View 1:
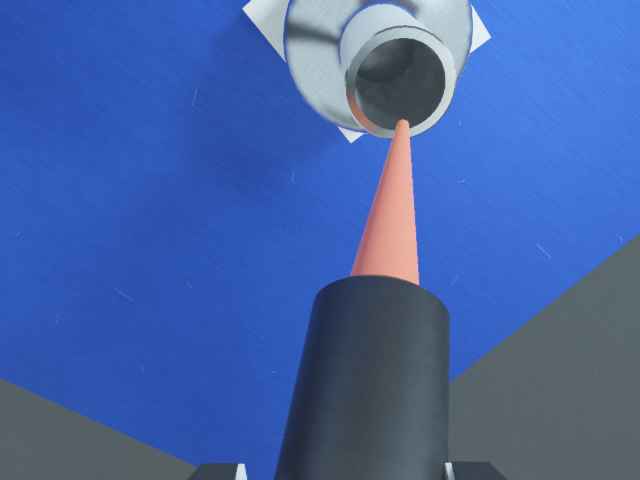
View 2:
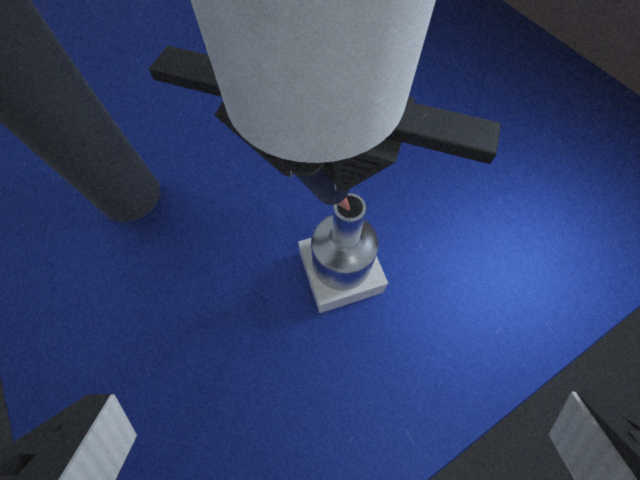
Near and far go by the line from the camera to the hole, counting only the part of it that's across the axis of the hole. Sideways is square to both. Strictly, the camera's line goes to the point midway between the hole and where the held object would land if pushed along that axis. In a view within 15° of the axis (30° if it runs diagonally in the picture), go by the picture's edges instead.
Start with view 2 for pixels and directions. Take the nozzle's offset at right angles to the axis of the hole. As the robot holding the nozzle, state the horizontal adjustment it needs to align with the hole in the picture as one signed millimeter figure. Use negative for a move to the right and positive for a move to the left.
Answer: -1.0 mm
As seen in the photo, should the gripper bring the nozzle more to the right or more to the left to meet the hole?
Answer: It should bring it more to the right.
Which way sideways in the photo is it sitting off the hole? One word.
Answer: left
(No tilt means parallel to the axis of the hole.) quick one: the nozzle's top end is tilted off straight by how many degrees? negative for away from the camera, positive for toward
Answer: +18°
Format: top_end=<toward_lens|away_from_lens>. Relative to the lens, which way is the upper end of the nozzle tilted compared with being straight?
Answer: top_end=toward_lens
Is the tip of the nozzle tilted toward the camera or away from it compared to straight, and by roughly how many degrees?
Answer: Away from the camera, 18°
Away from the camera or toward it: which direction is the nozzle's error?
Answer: Toward the camera.
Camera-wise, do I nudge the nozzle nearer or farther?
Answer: farther
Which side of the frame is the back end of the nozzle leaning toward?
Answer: Left
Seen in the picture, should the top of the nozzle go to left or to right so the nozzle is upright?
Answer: right
